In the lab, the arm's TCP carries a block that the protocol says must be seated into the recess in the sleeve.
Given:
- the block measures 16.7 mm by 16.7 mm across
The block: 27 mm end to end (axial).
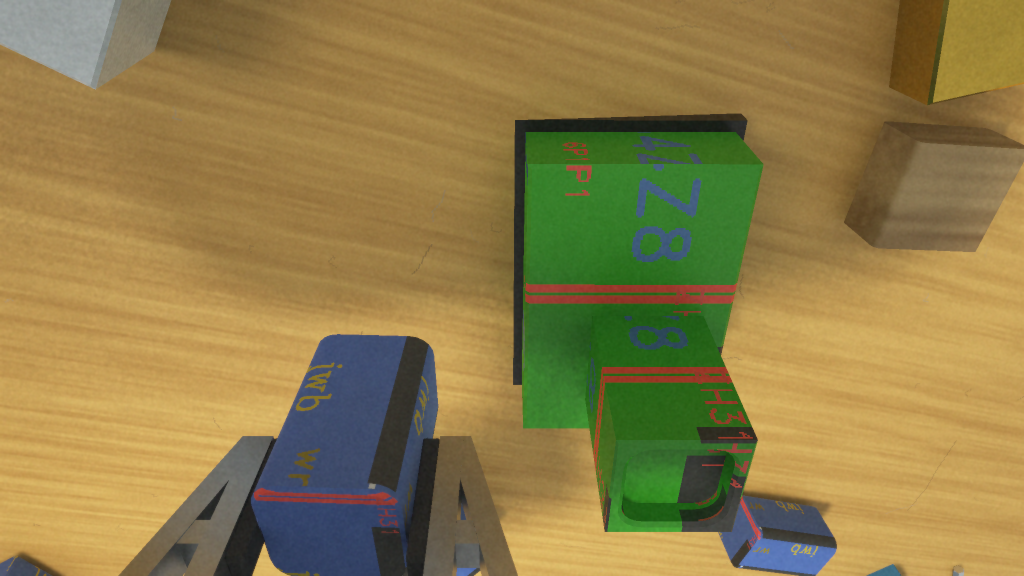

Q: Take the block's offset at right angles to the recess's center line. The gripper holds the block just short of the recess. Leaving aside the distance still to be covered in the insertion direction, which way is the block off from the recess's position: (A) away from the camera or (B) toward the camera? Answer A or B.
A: B
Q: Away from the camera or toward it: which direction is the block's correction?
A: Away from the camera.
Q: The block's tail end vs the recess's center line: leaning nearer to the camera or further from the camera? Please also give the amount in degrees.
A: further, 2°
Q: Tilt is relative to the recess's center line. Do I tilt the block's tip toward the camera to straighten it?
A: No.
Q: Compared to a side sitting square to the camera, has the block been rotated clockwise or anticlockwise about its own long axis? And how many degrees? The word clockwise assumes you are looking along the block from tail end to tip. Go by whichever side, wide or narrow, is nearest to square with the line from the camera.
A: anticlockwise, 18°
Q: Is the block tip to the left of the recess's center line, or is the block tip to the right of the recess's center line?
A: left
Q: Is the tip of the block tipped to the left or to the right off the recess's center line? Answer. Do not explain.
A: right
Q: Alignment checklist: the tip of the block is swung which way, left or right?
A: right
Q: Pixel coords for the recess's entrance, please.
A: (677, 490)
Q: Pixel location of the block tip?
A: (380, 377)
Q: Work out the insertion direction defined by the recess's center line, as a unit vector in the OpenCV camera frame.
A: [0.00, -0.54, 0.84]
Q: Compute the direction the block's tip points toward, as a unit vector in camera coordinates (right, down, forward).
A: [0.04, -0.57, 0.82]
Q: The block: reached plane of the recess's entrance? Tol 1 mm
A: yes
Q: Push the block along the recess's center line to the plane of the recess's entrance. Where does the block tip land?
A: (381, 374)
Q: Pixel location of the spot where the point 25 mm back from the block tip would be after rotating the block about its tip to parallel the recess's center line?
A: (345, 518)
